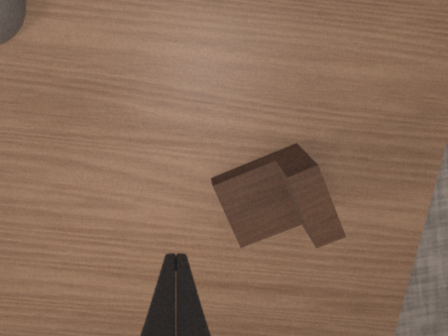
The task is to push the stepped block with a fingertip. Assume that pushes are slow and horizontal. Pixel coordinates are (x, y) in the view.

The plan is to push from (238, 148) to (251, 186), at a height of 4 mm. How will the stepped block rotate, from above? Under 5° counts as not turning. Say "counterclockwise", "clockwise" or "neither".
counterclockwise
